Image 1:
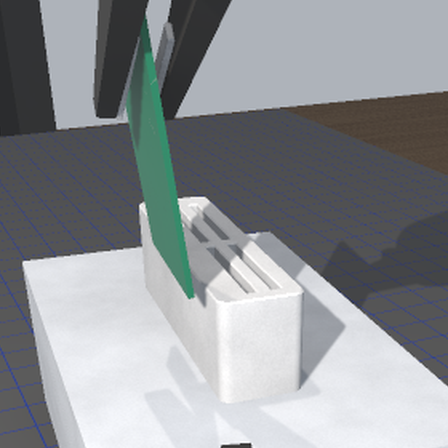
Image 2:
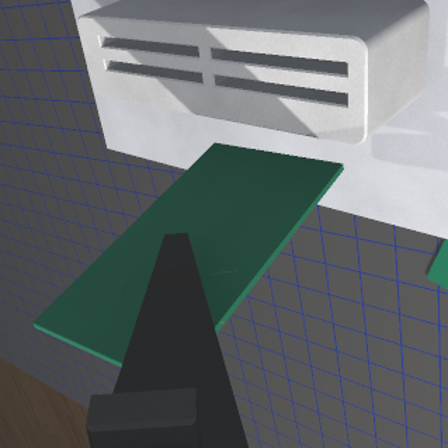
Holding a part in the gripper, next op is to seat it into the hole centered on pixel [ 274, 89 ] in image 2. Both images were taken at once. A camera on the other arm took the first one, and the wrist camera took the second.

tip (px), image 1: x=172, y=269
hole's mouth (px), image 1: x=229, y=267
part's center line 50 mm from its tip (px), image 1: x=147, y=135
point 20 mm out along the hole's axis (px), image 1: x=228, y=216
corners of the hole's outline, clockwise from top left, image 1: x=205, y=246, x=214, y=245, x=257, y=291, x=247, y=292
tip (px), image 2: x=275, y=154
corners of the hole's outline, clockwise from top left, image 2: x=213, y=75, x=346, y=94, x=346, y=106, x=214, y=85
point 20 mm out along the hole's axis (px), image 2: x=237, y=112
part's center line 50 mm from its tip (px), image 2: x=194, y=244
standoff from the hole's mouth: 2.3 mm
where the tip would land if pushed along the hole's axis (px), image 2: x=279, y=152
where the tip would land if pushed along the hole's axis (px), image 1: x=173, y=274

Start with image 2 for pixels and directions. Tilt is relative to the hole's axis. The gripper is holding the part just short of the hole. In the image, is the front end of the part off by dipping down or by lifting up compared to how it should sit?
up

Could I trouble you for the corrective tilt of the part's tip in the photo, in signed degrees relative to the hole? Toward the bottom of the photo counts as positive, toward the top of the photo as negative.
+9°

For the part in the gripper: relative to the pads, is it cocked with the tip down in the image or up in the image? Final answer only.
up

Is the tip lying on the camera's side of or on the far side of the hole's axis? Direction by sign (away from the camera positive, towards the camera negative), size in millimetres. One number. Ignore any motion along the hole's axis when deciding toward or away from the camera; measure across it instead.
13.4

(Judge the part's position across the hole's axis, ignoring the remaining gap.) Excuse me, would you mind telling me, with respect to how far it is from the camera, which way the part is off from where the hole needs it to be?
Too far from the camera
